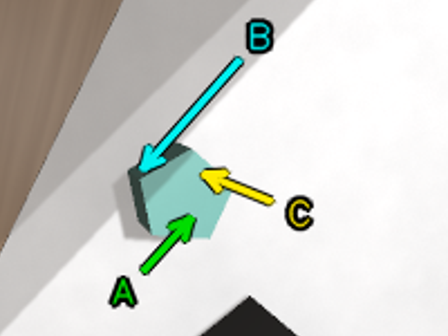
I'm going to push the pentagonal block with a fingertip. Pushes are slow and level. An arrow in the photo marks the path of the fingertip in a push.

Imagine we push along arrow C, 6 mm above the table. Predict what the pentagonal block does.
It slides, and turns counterclockwise by about 25° (seen from above).
